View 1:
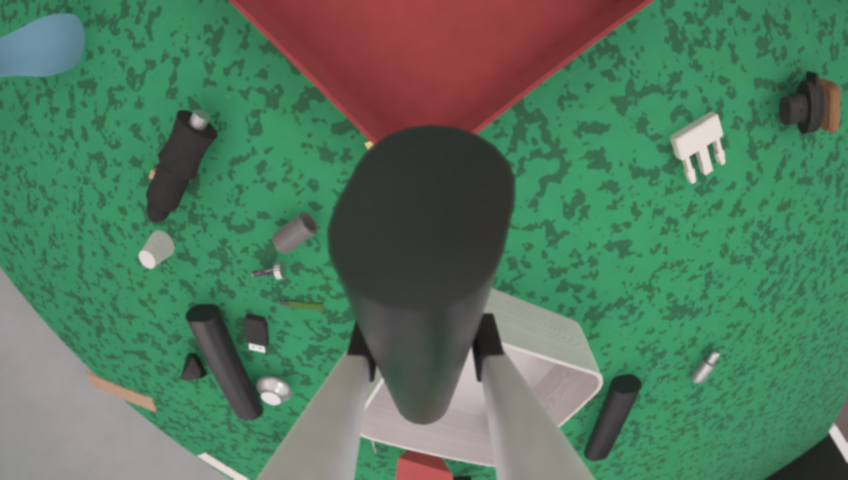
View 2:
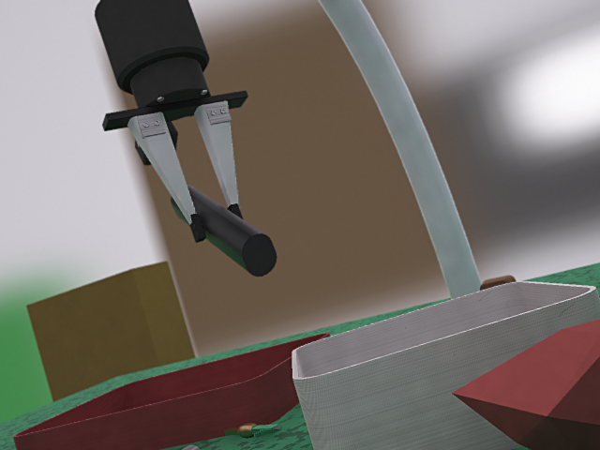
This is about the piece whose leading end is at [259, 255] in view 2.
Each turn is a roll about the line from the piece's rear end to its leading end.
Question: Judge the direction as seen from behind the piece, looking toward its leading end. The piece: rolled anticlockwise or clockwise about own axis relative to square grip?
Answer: Clockwise

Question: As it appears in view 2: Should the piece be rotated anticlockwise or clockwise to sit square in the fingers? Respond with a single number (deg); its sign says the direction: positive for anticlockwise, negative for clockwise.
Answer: -17
